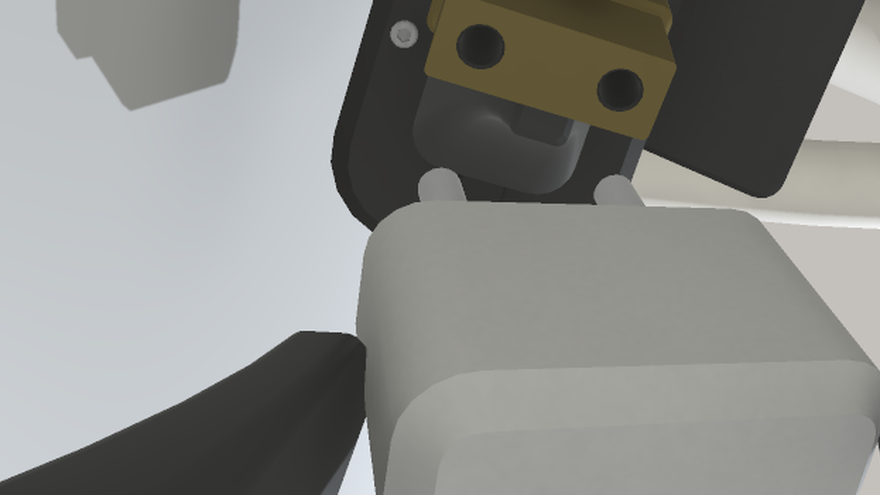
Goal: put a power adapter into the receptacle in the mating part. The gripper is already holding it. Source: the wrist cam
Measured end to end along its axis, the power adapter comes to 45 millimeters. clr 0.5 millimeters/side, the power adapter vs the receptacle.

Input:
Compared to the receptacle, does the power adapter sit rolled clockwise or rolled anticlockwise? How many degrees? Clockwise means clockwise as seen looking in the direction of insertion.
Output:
8.7° anticlockwise

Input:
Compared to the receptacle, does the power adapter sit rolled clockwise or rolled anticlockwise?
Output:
Anticlockwise

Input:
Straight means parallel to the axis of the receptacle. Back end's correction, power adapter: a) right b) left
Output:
b

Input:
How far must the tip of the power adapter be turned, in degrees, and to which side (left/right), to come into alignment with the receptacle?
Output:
13.1 degrees, right

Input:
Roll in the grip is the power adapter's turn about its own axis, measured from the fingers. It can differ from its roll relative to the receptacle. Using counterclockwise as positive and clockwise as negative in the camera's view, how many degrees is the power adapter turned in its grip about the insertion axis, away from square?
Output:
-10.1°

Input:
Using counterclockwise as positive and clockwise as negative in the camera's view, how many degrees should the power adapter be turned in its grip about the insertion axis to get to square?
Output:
+10.1°

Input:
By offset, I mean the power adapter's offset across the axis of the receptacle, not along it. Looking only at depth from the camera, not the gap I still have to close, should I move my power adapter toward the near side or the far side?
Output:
Toward the near side.

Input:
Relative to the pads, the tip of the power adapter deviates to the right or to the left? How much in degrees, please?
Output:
20.1° left
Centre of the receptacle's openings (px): [551, 68]
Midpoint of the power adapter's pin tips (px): [527, 187]
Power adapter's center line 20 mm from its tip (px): [575, 293]
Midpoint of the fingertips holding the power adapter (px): [622, 389]
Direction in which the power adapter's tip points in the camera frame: [-0.30, -0.41, 0.86]
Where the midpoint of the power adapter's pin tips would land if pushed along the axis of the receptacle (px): [531, 84]
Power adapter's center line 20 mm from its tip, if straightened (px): [524, 295]
